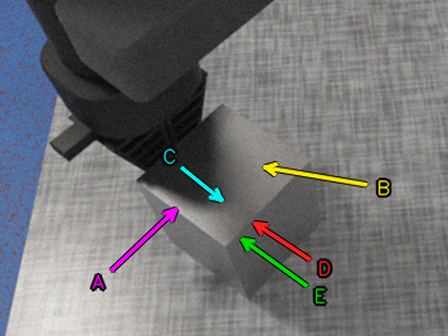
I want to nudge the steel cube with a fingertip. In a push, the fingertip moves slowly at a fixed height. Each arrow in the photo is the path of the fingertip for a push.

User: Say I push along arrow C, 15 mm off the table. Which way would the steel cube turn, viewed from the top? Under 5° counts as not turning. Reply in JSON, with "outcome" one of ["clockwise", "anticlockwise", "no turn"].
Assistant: {"outcome": "no turn"}
